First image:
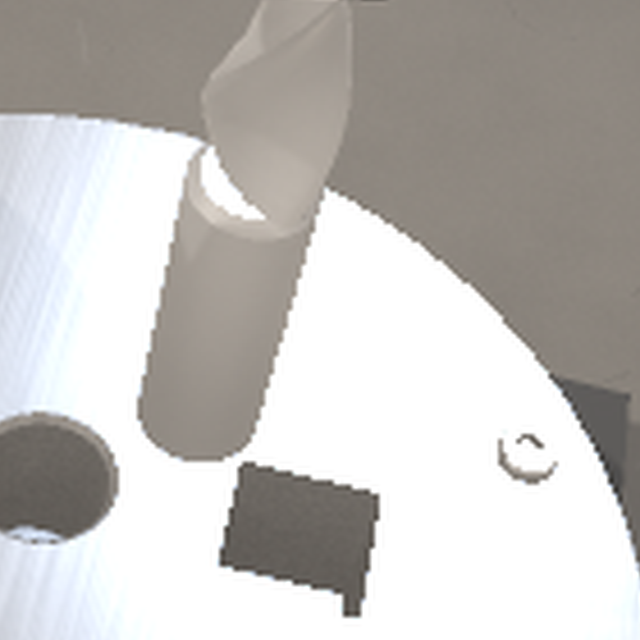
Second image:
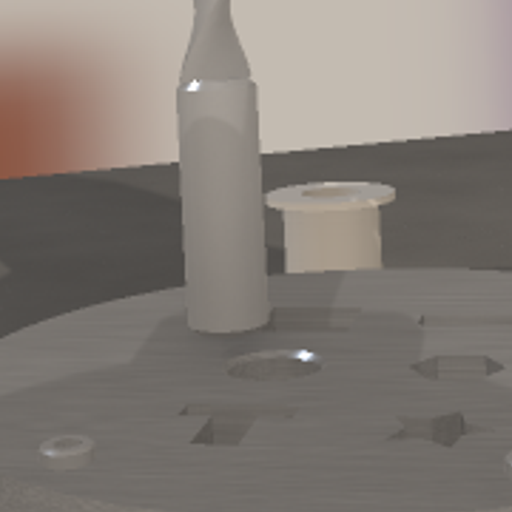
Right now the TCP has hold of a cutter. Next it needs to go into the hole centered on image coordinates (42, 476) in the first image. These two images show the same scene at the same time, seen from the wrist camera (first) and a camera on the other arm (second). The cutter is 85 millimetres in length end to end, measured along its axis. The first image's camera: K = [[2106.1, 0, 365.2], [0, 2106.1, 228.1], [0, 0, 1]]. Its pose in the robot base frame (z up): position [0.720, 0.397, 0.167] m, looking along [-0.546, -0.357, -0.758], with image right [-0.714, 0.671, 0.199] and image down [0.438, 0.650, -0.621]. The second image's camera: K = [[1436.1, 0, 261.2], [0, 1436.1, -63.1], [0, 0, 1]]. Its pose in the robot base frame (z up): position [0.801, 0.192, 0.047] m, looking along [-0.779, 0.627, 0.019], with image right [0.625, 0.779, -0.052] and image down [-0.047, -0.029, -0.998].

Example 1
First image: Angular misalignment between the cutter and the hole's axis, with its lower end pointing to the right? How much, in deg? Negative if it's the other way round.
0
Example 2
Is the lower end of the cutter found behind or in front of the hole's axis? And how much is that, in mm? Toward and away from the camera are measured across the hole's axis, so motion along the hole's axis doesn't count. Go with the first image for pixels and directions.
Behind, 9.1 mm
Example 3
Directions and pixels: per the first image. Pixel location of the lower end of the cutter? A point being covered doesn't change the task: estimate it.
[196, 418]
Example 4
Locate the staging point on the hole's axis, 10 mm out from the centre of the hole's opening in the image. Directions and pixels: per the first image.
[51, 419]
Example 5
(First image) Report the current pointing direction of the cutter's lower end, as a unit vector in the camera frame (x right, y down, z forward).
[-0.20, 0.62, 0.76]
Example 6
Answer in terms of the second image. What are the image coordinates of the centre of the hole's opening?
[274, 365]
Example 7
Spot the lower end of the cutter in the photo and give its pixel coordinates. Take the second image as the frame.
[228, 329]
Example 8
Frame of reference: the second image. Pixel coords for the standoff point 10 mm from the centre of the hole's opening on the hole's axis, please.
[270, 293]
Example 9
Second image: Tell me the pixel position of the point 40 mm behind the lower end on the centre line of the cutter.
[215, 65]
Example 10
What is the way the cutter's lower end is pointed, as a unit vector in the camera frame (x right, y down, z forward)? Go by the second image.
[0.05, 1.00, -0.02]
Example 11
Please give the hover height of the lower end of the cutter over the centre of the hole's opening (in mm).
1.5 mm
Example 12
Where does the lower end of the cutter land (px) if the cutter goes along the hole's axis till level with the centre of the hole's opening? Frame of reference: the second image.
[229, 339]
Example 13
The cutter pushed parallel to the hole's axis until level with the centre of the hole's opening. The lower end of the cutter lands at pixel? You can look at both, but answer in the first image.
[194, 426]
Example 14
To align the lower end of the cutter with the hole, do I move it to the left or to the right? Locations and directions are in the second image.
Right
